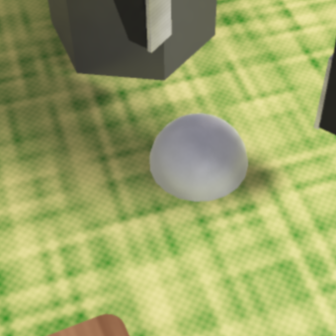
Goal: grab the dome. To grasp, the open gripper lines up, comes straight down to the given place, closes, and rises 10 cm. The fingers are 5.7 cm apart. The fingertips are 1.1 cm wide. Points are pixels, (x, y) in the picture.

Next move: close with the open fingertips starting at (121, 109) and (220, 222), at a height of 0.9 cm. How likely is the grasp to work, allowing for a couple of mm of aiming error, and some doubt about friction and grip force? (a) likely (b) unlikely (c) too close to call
b
